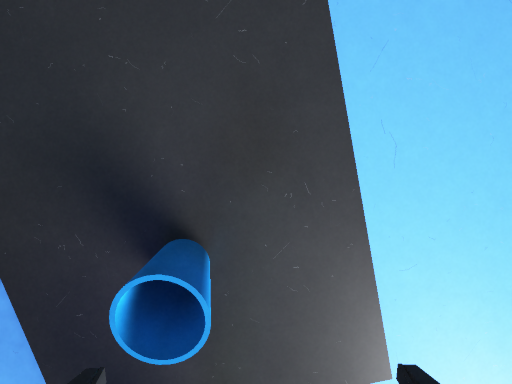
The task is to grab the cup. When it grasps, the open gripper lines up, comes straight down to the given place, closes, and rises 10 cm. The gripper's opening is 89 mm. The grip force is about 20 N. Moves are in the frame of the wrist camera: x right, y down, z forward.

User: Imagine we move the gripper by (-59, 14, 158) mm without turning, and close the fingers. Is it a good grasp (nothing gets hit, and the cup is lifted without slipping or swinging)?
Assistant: Yes.
